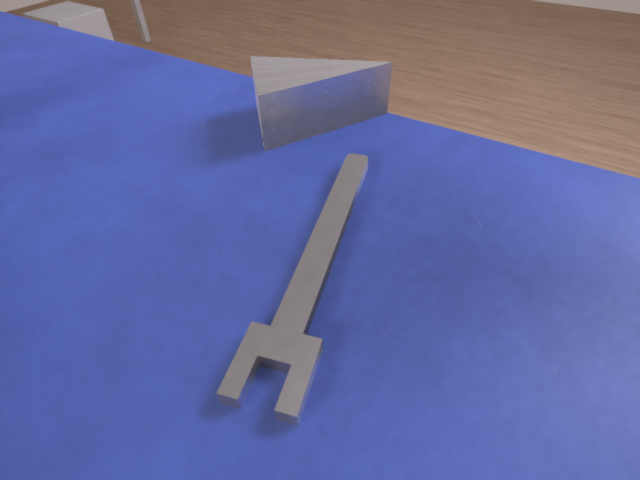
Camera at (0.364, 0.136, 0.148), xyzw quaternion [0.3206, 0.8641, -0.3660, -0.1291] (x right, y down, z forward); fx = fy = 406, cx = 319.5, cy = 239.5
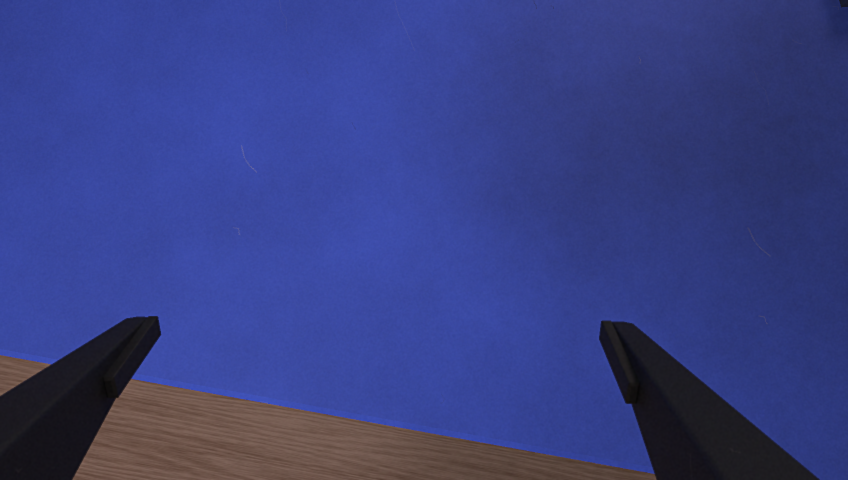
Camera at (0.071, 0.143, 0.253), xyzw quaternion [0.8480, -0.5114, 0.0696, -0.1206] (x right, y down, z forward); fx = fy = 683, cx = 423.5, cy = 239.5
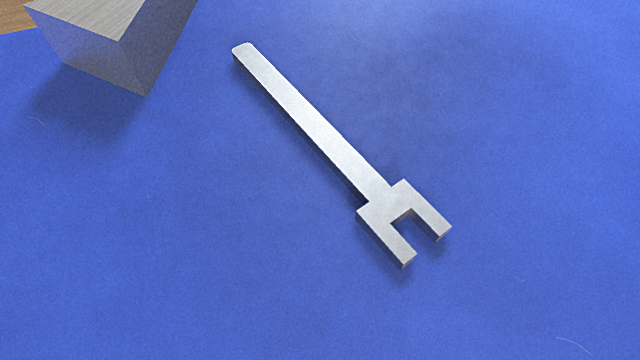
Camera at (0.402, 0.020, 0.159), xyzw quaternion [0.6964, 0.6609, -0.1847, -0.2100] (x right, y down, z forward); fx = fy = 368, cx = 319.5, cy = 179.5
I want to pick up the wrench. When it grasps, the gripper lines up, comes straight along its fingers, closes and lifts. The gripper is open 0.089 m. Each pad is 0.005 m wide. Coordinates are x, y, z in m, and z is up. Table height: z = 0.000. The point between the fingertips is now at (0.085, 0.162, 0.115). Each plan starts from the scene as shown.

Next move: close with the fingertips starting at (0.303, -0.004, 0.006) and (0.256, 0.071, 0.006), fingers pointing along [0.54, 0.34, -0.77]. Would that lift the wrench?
Yes.

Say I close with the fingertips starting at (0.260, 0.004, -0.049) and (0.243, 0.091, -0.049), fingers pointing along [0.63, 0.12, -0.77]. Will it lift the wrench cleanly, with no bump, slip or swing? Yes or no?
No

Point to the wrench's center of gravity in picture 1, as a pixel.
(317, 260)

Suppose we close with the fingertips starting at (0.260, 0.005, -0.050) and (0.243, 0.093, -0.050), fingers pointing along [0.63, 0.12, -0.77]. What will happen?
A finger hits the wrench on the way in.

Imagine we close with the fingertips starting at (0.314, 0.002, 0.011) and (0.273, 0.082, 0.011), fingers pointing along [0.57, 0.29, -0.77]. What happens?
The fingers miss it, and close on air.

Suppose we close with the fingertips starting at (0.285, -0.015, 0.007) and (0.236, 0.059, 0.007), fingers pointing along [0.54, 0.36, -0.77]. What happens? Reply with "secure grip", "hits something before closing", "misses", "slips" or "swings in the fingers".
secure grip

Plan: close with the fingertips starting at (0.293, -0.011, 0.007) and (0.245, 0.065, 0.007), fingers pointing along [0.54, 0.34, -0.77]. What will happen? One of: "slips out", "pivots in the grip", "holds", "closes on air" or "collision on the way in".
holds
